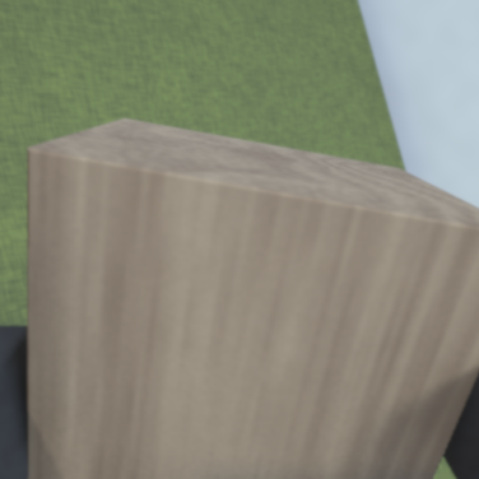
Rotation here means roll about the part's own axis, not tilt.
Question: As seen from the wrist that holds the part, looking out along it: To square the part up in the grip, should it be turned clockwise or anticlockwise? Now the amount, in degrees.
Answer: Anticlockwise, 10°
